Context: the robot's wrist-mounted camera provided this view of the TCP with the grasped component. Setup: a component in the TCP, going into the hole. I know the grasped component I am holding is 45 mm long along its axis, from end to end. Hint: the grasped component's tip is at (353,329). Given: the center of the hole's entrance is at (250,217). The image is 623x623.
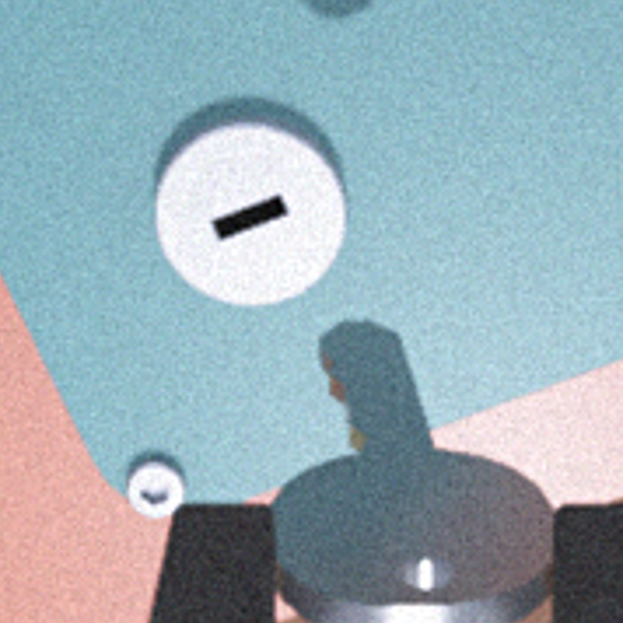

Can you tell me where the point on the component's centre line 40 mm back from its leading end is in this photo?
(424,581)

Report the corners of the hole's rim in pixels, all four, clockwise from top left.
(208,220), (281,192), (291,214), (219,242)

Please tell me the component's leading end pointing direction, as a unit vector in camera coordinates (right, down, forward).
[-0.15, -0.37, 0.92]

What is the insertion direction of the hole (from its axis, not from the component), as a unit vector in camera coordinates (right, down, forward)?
[0.00, -0.29, 0.96]

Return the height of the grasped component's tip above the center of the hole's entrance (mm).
28.2 mm

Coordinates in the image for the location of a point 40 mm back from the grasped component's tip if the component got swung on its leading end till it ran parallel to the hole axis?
(339,543)

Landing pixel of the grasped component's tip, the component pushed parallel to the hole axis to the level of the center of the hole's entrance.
(360,222)

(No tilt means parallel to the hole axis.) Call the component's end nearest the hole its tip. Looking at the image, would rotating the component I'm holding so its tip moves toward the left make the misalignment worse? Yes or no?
Yes

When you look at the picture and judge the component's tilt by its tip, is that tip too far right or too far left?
The tip is too far left.

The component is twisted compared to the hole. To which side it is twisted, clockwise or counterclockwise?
Clockwise

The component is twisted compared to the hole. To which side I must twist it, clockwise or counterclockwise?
Counterclockwise

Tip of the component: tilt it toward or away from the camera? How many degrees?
Away, 4°
